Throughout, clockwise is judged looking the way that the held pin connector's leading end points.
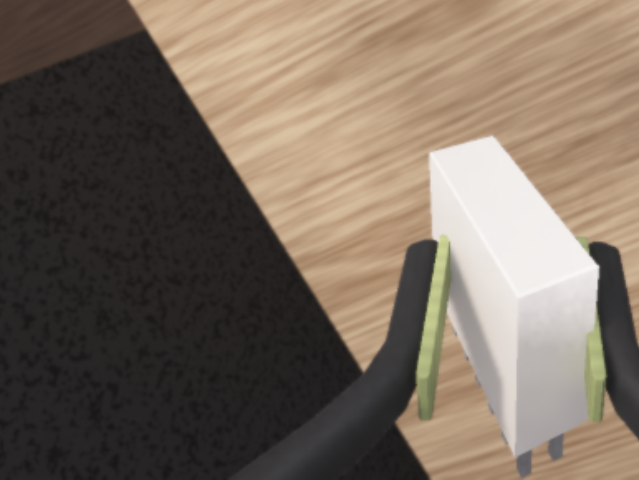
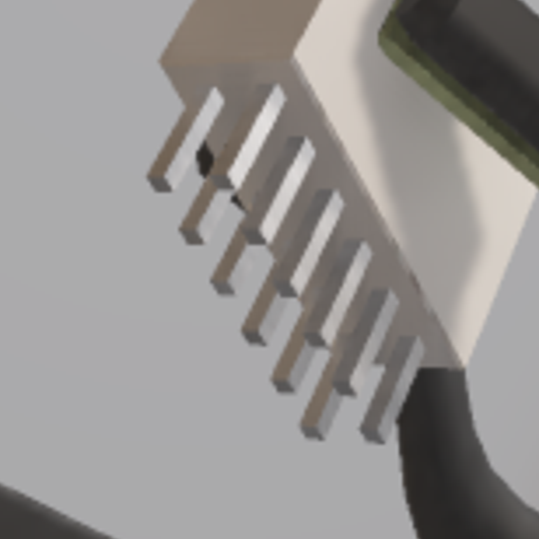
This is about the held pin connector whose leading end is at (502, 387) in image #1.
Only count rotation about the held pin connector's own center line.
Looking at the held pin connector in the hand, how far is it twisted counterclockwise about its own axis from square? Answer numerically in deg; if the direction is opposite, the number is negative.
27
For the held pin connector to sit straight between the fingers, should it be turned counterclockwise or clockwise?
clockwise
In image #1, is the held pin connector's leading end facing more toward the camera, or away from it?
away
